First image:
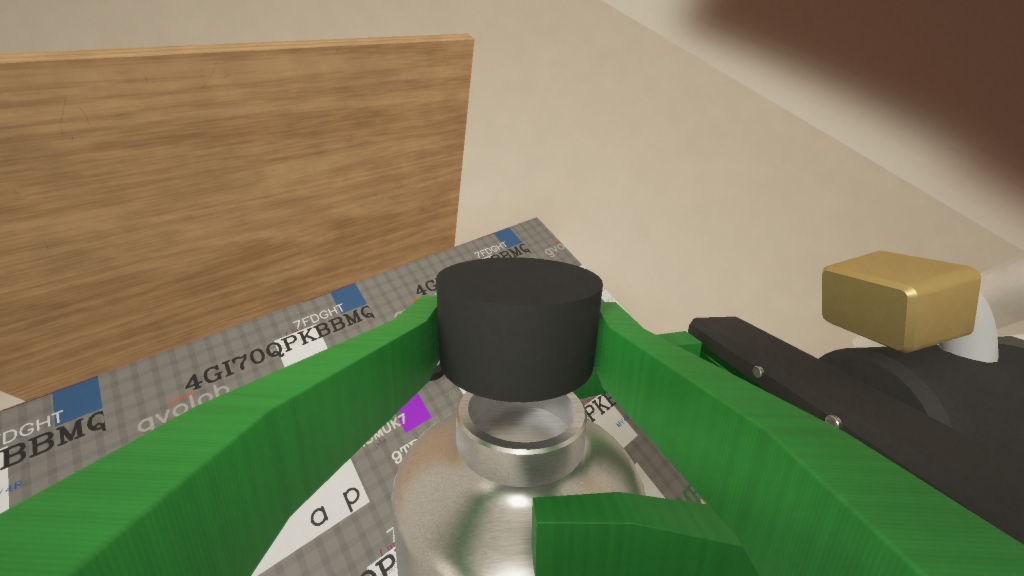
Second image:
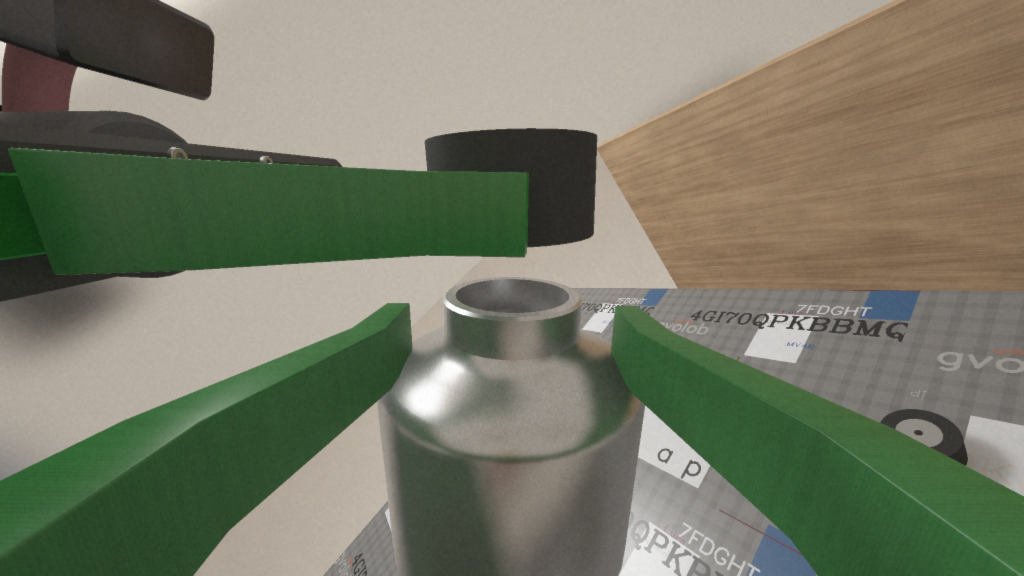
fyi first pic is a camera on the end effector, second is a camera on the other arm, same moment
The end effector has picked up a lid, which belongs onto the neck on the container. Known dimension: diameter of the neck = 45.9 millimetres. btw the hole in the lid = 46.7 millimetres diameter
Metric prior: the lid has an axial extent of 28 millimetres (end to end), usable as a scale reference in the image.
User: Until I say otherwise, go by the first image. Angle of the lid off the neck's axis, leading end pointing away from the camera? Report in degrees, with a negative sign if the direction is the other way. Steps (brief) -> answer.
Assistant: If it were straight, the lid would be seen about 63° from end-on
It's seen about 61° from end-on
Its tail end leans 63 - 61 = 2° towards the camera, so its leading end points away from the camera
Final answer: 2

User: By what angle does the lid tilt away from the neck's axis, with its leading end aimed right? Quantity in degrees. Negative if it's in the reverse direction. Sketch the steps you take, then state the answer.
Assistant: Leading end at (516, 356)
20 mm back along its center line: (518, 301)
If it were straight, that would be at (518, 300)
The difference has a component of 0.1 px right
At about 3.12 px/mm, that's 0.1 / 3.12 = 0.0 mm
Its tail end leans asin(0.0 / 20) = 0° that way
Final answer: 0
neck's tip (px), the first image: (521, 406)
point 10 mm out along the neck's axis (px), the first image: (522, 381)
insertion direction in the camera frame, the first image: [-0.03, 0.96, 0.29]
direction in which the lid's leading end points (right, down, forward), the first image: [-0.03, 0.94, 0.33]
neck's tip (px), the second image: (512, 293)
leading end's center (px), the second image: (513, 234)
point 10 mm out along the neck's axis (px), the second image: (512, 264)
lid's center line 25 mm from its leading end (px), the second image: (511, 152)
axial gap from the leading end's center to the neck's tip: 19.2 mm
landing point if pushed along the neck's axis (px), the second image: (512, 291)
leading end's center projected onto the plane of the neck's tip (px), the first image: (514, 406)
